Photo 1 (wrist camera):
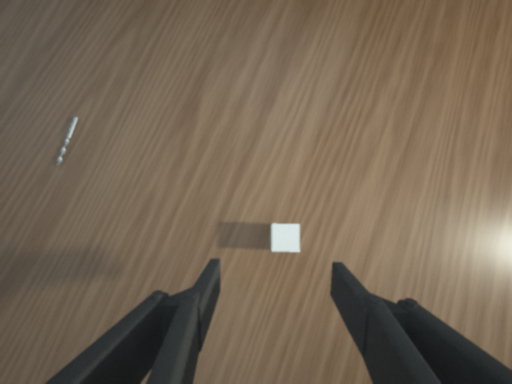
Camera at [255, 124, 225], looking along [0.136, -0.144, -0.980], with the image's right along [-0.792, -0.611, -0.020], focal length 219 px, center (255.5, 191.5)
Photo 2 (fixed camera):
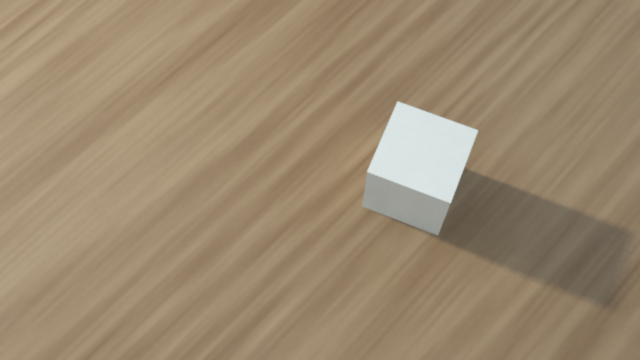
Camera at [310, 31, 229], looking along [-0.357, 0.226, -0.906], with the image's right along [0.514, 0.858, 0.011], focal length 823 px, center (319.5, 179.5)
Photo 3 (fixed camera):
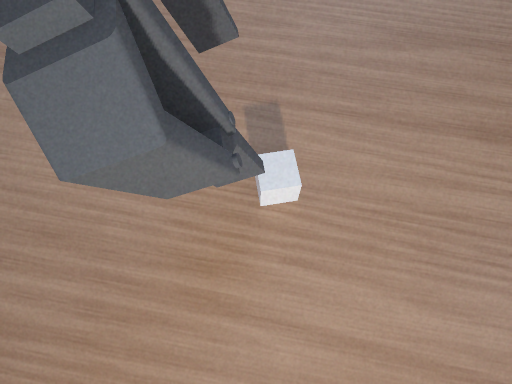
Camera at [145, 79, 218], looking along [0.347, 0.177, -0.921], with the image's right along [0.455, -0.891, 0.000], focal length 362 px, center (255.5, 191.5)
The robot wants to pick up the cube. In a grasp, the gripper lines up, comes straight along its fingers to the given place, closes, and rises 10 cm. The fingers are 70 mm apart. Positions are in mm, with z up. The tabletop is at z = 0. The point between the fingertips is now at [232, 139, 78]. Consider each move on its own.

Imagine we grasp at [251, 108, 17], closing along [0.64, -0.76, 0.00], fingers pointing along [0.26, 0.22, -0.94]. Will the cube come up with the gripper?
Yes

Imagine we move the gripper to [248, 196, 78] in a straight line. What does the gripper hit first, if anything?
Nothing

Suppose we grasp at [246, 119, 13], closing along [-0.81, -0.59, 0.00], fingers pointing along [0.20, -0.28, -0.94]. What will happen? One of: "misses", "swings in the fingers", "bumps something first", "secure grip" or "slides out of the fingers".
secure grip

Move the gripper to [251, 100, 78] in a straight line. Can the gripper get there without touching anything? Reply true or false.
true

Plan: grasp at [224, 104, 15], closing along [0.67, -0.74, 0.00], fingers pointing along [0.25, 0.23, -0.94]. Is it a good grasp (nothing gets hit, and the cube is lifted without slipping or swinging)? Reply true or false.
true

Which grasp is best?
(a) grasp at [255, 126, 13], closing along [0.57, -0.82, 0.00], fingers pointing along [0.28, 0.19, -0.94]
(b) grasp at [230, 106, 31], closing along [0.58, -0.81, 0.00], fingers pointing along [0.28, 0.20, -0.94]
(a)
